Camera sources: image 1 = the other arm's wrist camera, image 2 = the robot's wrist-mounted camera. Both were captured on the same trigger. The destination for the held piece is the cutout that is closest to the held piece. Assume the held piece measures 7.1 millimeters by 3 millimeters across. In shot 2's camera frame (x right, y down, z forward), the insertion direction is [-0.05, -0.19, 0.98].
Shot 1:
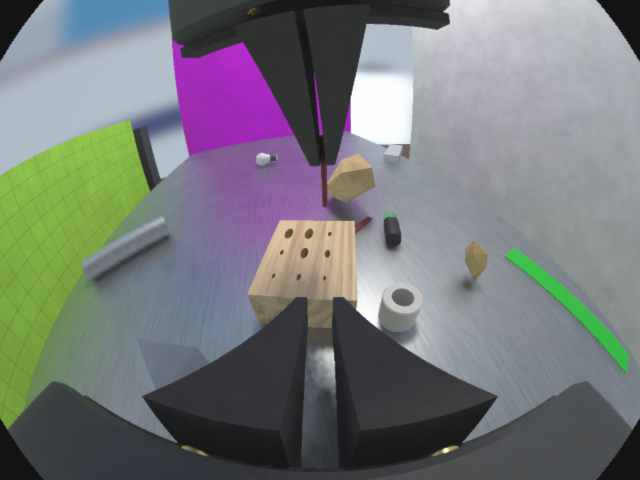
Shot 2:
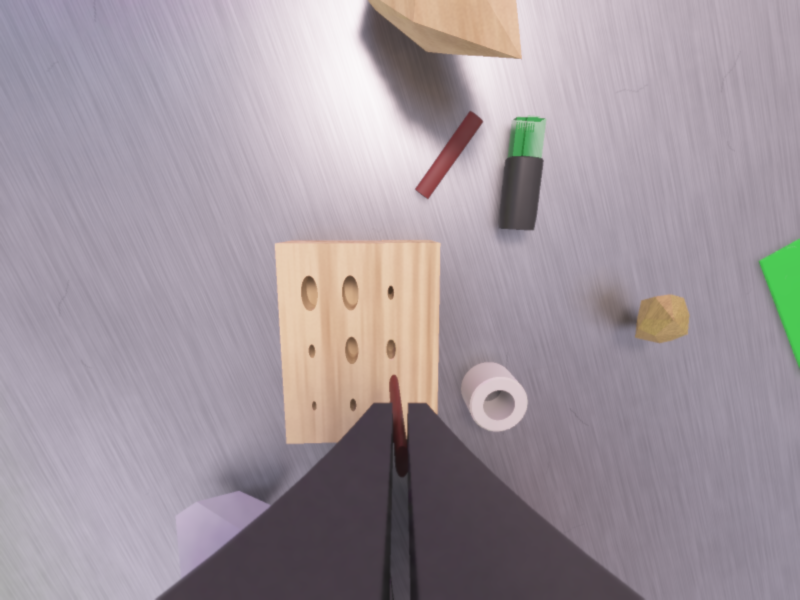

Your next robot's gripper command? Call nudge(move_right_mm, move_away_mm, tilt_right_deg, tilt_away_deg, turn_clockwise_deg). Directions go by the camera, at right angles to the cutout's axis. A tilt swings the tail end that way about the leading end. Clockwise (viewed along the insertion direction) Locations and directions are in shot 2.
nudge(0.2, 0.1, 0, -1, 0)
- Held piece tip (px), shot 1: (325, 204)
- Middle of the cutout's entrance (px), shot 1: (327, 253)
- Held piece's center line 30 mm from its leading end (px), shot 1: (323, 150)
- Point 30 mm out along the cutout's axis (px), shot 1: (325, 211)
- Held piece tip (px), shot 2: (393, 385)
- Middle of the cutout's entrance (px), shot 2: (391, 349)
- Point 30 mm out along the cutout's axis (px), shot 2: (394, 380)
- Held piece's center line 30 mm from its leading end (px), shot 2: (399, 440)
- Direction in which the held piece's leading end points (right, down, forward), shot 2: [-0.06, -0.19, 0.98]
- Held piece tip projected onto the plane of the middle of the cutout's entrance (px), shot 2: (390, 349)
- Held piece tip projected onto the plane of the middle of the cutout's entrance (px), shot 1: (327, 253)
